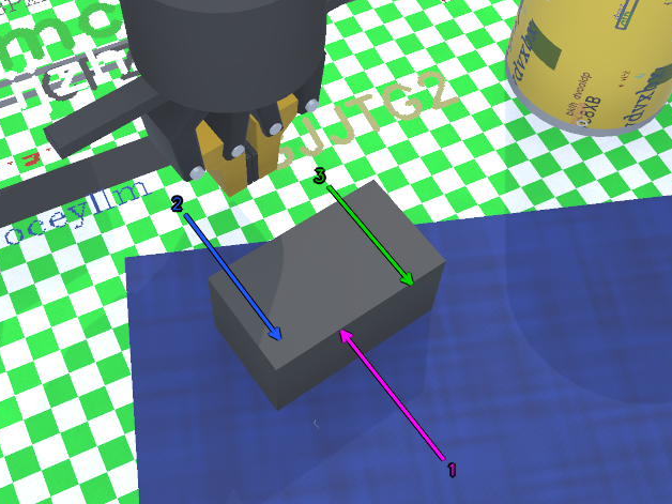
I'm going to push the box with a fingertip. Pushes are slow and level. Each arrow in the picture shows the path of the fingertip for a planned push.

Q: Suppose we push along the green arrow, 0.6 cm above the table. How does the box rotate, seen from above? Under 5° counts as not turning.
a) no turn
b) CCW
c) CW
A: c
